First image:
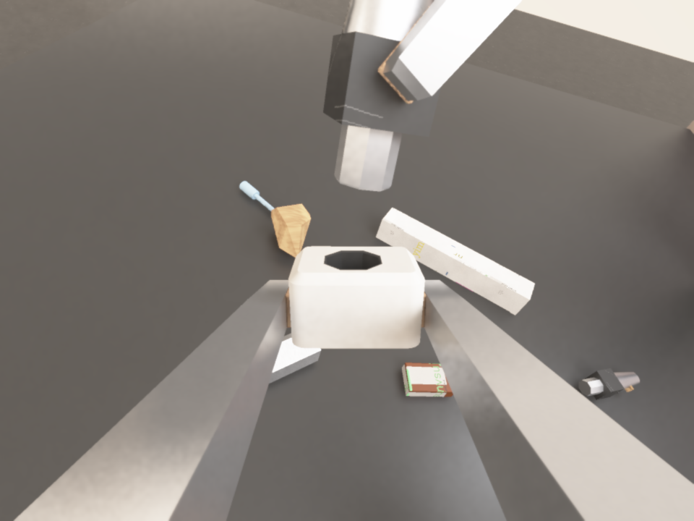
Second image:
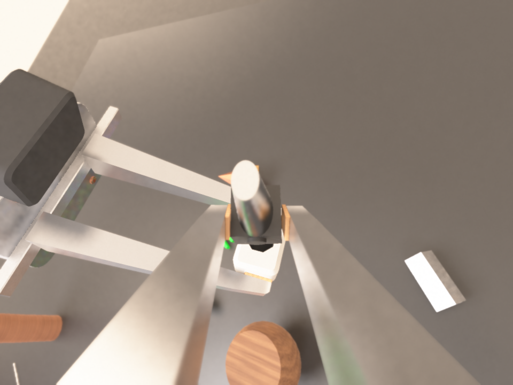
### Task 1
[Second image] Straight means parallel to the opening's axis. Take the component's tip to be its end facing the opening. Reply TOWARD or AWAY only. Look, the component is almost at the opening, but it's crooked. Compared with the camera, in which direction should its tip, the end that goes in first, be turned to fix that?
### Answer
TOWARD

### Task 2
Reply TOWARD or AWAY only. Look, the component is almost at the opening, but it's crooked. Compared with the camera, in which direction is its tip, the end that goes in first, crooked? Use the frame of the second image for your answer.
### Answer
AWAY

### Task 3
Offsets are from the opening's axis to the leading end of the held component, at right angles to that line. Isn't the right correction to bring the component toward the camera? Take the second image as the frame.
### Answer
No

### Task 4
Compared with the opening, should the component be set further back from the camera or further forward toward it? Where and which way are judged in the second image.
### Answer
Further back

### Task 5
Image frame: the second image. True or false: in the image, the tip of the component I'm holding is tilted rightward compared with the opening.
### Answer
True
